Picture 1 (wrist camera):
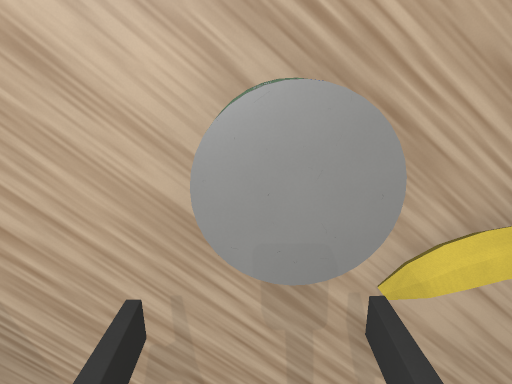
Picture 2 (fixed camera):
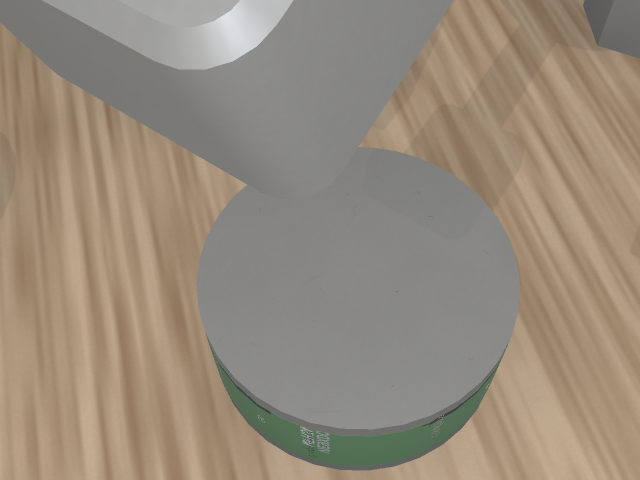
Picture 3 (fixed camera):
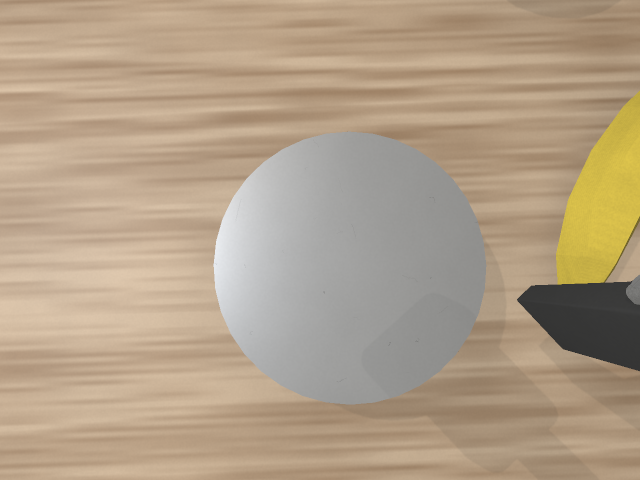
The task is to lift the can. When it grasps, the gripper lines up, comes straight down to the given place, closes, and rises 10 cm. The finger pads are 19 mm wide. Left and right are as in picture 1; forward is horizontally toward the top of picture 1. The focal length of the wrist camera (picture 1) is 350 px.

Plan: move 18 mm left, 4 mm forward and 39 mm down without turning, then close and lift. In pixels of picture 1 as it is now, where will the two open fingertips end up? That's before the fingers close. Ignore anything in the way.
(129, 261) and (307, 259)

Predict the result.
A finger hits the can on the way in.
